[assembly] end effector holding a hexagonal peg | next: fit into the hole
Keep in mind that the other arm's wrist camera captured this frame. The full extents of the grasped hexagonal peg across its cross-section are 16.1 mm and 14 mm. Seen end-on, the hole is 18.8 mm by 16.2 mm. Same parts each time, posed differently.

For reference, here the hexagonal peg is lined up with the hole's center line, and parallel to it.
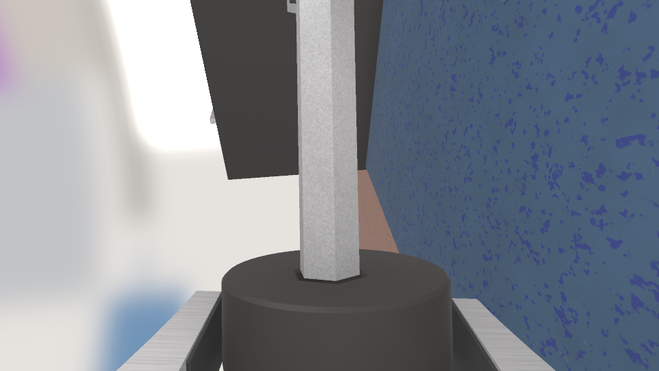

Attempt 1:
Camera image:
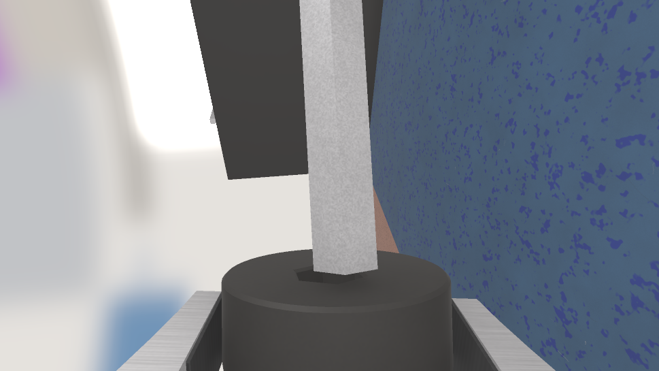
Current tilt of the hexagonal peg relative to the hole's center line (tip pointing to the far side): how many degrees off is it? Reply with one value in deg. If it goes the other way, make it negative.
0
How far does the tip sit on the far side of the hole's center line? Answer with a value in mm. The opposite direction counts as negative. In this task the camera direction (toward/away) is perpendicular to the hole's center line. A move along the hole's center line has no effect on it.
-9.3
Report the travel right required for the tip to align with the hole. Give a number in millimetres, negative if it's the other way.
-4.1

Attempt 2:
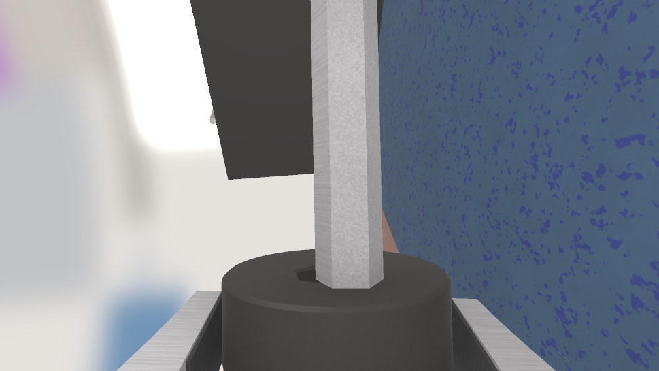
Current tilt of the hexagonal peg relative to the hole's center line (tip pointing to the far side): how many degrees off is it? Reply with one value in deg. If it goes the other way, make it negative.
0
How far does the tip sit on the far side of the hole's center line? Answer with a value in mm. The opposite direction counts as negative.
-6.5
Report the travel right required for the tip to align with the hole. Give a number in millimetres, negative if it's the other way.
-5.0

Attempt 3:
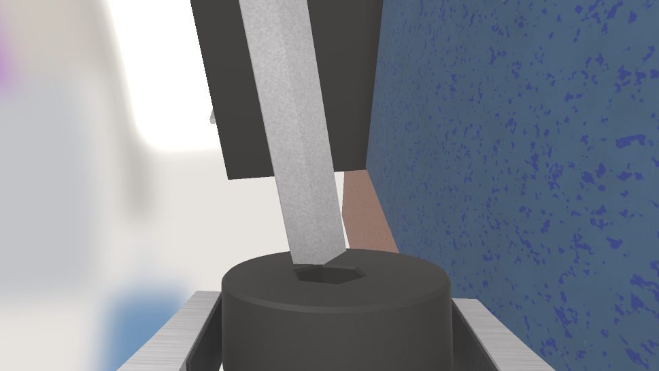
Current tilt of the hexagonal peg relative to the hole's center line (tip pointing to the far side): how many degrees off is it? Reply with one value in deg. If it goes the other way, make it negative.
16
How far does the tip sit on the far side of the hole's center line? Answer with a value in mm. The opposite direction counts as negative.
2.4
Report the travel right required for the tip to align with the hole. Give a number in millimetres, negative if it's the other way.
3.0

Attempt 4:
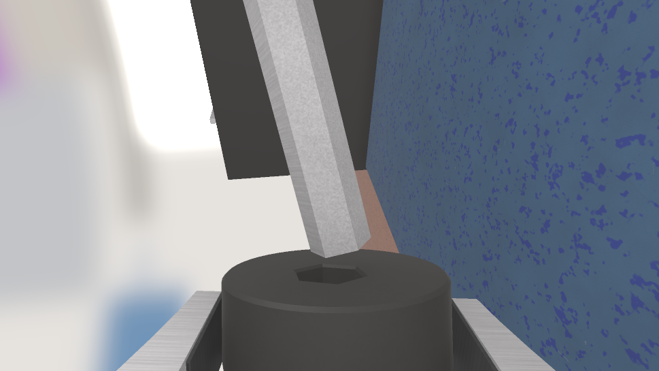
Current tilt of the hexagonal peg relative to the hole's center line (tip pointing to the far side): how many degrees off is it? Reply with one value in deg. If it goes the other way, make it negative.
9
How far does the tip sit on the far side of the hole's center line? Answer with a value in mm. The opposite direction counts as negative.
0.7
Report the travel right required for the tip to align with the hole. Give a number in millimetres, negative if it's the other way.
-3.2

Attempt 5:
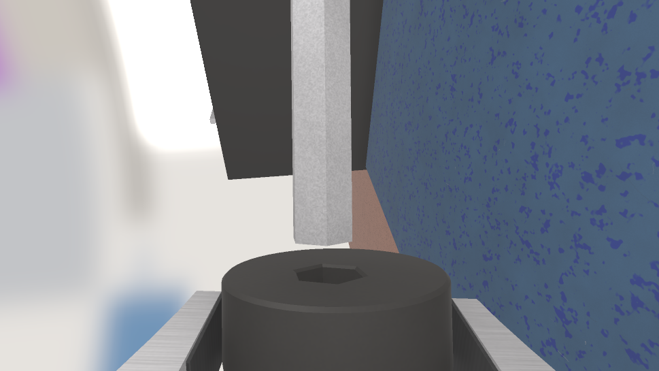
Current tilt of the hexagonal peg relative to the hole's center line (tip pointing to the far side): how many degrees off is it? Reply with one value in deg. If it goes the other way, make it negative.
2
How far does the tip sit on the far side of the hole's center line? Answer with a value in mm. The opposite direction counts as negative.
-1.6
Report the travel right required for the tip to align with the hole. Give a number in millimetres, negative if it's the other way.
1.7
